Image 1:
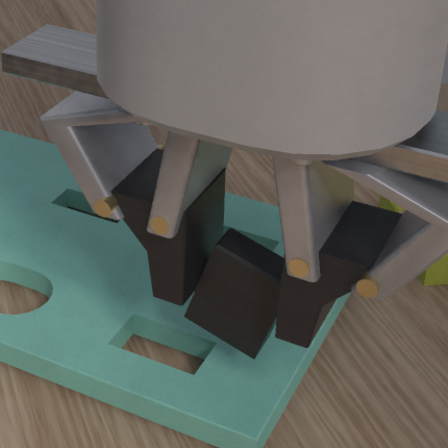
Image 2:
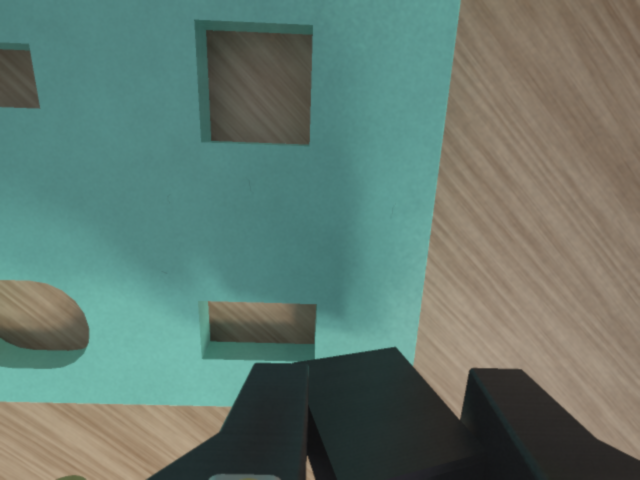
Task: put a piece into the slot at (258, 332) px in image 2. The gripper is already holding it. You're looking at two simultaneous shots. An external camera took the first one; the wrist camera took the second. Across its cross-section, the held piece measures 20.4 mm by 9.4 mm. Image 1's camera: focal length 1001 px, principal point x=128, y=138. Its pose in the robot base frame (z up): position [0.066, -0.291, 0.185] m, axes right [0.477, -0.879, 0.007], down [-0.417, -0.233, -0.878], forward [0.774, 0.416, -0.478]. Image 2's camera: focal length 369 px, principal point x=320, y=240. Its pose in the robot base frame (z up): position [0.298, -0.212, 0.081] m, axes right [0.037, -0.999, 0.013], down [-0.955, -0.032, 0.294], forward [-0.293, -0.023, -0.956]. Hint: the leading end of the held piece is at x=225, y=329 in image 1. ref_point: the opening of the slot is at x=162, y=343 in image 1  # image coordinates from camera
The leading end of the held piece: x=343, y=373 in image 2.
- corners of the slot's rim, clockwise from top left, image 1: x=133, y=313, x=217, y=342, x=194, y=375, x=107, y=343
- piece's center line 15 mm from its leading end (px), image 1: x=244, y=288
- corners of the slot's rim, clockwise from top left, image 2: x=197, y=300, x=316, y=304, x=314, y=361, x=201, y=359
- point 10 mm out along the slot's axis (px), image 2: x=250, y=359
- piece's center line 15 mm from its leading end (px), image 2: x=378, y=434
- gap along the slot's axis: 12.5 mm
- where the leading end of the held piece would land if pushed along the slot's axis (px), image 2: x=339, y=337
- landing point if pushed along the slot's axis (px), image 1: x=222, y=366

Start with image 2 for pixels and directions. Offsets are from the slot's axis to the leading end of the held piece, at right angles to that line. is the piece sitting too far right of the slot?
yes

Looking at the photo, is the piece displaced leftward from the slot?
No

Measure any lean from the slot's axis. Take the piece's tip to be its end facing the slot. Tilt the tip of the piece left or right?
Right

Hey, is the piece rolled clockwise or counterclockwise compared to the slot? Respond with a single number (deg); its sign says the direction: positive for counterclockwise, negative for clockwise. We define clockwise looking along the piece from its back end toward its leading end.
0
